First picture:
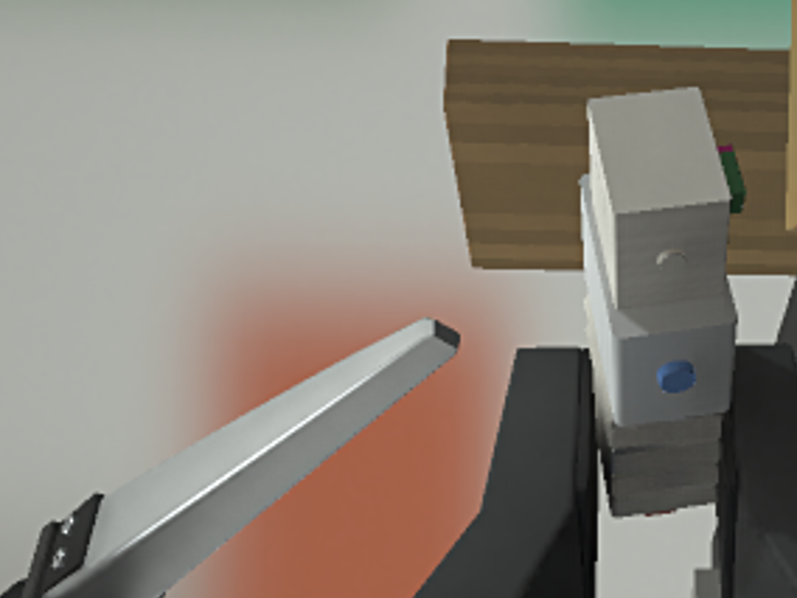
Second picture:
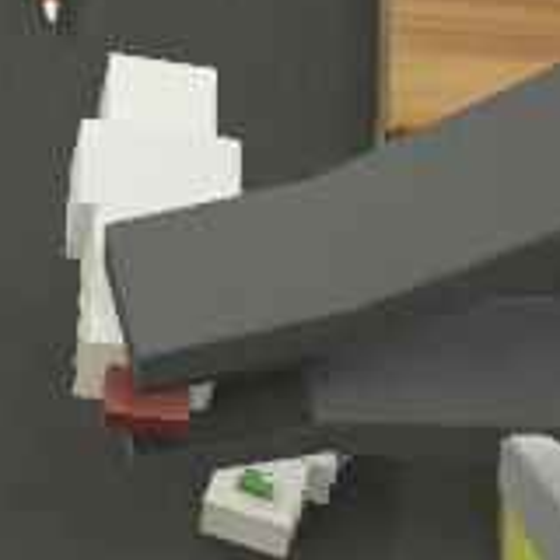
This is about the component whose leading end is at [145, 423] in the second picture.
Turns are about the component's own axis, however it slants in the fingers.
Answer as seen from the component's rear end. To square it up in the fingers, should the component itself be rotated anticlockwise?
no
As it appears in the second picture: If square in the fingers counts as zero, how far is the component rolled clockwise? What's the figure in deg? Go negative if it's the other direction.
9
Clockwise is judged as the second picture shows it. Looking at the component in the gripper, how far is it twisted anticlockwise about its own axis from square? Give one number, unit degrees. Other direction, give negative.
-9
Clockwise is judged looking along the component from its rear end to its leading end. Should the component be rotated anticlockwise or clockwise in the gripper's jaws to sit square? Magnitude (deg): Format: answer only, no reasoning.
9 degrees clockwise
